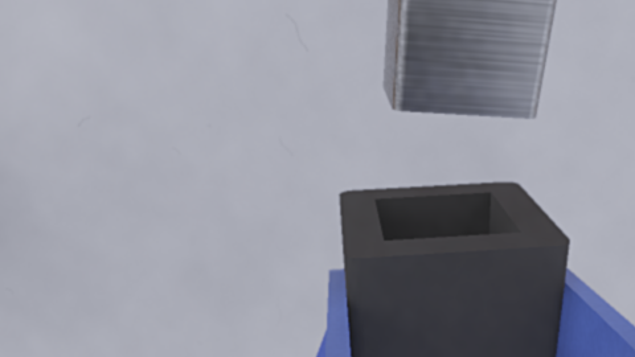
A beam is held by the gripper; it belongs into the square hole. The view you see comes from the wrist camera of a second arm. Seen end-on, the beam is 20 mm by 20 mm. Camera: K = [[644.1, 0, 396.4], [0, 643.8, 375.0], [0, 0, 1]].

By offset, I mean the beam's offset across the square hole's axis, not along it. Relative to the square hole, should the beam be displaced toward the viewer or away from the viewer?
Away from the viewer
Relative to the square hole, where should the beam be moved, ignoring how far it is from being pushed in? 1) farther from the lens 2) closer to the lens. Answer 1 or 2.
1
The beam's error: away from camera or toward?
Toward the camera.
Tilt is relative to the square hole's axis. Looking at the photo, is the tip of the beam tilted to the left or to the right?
To the left.
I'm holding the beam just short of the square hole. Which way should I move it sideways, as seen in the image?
Left.
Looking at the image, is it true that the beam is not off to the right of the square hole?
No
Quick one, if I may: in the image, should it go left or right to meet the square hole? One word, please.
left
